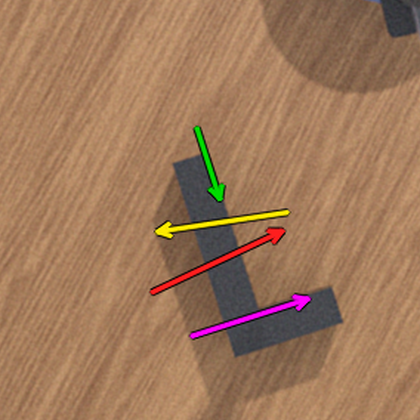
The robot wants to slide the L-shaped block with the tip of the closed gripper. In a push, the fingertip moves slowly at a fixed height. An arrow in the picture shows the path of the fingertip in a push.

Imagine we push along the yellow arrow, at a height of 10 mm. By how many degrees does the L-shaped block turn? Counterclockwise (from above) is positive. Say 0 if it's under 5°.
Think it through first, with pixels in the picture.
The push goes from (287, 212) to (157, 231).
In the picture, it goes mostly left.
The center of mass is at (243, 270).
The push's line passes above the center of mass.
Pushing left, above the center of mass, turns it counterclockwise.
Answer: 39
